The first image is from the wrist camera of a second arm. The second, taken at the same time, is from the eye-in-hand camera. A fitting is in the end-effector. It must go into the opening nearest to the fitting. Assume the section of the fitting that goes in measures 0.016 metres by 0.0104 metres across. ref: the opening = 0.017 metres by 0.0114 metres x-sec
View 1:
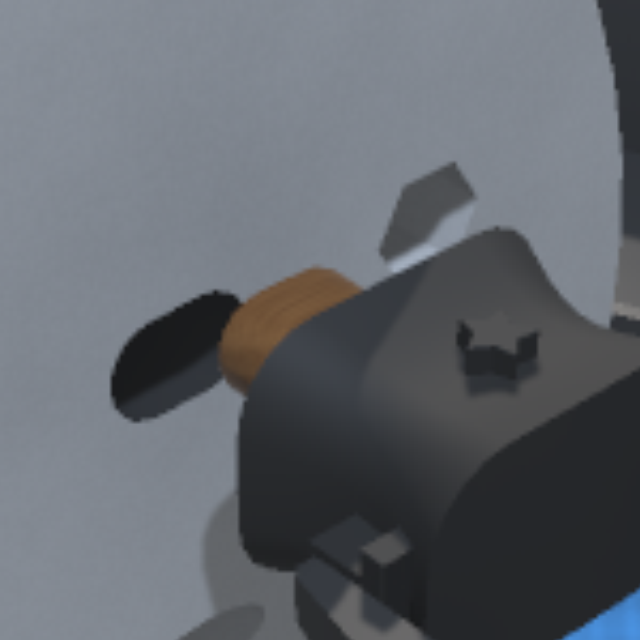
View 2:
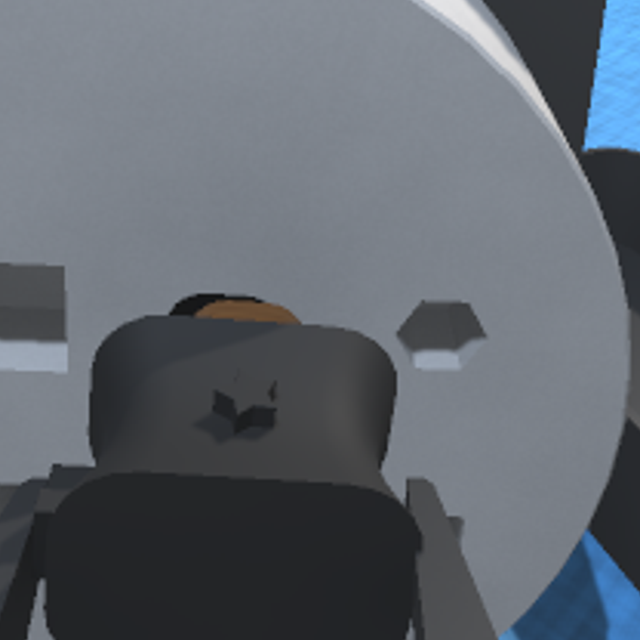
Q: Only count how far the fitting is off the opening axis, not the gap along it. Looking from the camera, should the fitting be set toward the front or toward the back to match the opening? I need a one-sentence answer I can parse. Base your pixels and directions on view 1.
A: It should be set toward the back.
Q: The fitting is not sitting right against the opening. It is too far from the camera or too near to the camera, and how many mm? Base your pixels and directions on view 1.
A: Too near to the camera, by 3.4 mm.
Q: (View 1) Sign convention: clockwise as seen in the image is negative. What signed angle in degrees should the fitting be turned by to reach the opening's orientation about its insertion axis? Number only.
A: 3
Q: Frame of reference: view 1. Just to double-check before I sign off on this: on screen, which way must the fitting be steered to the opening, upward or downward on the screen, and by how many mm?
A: Downward, 7.8 mm
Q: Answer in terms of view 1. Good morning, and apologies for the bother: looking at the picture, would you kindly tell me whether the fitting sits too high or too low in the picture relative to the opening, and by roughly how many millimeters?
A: Too high, by 7.8 mm
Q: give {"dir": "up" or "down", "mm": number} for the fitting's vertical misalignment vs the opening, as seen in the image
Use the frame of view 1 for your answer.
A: {"dir": "up", "mm": 7.8}
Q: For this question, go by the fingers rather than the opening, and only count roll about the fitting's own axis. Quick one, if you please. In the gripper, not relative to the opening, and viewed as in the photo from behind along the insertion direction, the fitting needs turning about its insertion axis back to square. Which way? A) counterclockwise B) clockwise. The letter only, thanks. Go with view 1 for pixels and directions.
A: A
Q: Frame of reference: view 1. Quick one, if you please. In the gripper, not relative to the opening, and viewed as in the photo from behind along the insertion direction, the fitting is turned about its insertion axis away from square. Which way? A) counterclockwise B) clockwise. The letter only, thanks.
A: B
